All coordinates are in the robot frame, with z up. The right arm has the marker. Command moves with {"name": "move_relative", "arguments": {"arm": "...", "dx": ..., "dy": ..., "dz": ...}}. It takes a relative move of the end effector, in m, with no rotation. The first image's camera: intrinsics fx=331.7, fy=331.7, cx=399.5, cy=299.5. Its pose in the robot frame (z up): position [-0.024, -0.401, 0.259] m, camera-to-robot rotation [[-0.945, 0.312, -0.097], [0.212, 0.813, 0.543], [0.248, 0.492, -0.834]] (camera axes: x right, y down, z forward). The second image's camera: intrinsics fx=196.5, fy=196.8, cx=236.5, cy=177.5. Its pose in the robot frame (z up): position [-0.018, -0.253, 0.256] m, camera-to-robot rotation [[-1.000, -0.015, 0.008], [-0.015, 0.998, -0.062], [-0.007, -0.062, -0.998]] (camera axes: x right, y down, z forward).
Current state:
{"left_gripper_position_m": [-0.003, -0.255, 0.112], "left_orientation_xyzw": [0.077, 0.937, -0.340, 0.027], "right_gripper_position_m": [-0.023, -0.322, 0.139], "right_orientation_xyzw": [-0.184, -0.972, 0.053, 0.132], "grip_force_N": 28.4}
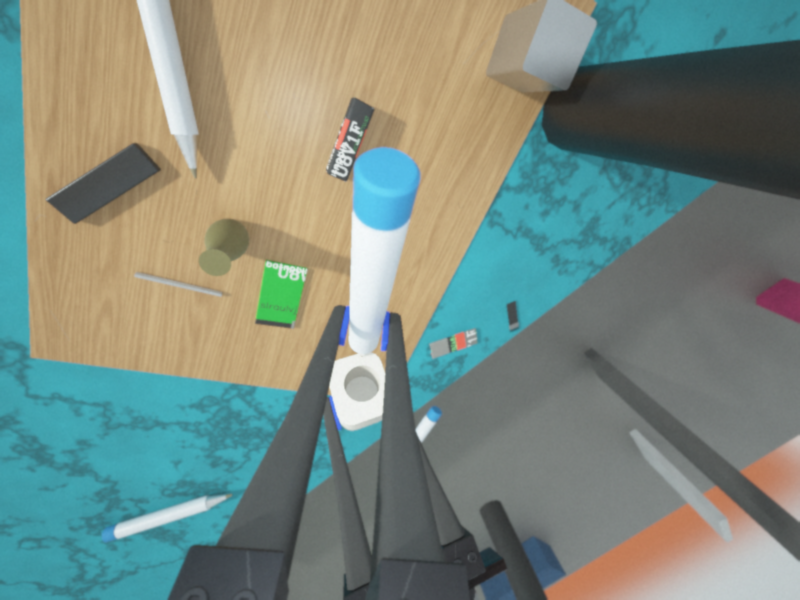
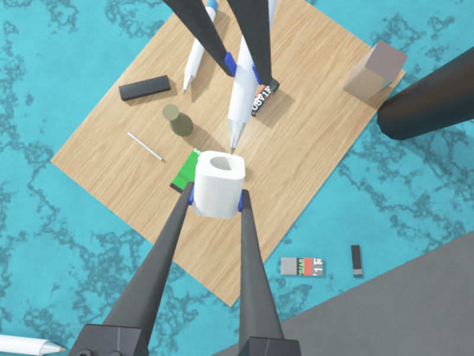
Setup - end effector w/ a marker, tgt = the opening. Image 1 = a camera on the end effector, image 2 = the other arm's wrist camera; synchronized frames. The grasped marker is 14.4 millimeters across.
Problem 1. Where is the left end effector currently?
[-0.003, -0.255, 0.112]

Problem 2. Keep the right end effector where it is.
{"name": "move_relative", "arguments": {"arm": "right", "dx": 0.000, "dy": 0.000, "dz": 0.000}}
